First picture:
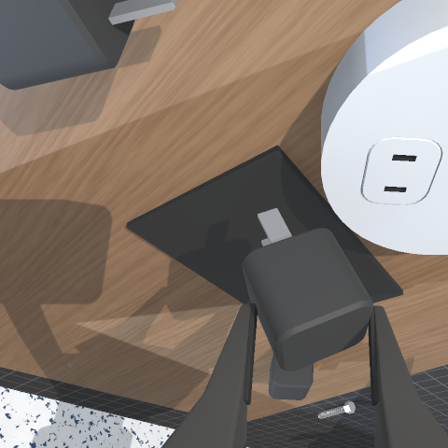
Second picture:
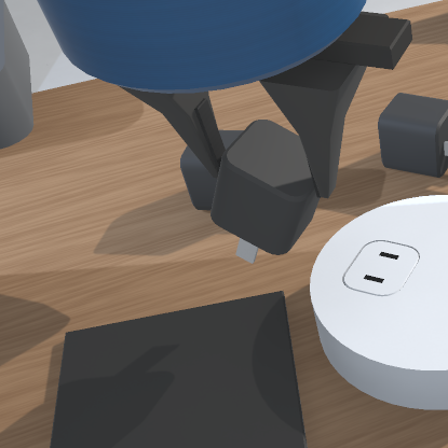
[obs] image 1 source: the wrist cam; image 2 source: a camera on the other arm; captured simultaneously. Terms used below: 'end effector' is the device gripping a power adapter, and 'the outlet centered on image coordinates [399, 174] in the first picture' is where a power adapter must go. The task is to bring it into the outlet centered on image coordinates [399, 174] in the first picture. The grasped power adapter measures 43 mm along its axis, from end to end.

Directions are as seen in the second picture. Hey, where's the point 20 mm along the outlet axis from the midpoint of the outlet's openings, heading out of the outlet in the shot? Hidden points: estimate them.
[375, 221]
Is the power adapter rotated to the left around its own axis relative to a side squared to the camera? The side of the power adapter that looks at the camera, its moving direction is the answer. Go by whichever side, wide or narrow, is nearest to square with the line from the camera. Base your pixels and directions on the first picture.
no
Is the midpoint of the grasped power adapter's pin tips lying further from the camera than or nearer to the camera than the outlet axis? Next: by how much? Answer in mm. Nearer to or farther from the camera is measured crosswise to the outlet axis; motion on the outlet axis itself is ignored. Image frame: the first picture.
further, 10.3 mm
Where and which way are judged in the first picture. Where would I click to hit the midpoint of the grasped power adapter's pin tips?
[268, 225]
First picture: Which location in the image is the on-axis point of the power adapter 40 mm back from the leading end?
[322, 330]
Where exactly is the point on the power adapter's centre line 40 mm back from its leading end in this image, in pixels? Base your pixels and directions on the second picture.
[277, 164]
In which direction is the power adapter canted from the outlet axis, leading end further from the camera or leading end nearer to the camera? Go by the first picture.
nearer
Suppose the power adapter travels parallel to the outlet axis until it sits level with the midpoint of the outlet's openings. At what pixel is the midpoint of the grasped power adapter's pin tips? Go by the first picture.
[270, 201]
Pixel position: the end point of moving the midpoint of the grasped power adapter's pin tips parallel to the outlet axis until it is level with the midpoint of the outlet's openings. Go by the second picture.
[260, 269]
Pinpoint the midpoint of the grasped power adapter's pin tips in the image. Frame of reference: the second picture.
[254, 246]
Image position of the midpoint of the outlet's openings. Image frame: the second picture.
[381, 267]
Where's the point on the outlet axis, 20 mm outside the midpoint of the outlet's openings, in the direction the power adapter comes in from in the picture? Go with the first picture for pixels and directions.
[406, 225]
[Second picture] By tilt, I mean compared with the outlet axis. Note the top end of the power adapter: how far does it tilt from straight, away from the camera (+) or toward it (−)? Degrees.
-14.2°
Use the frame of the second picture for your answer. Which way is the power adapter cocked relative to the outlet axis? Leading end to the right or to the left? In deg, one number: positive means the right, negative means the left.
-20.3
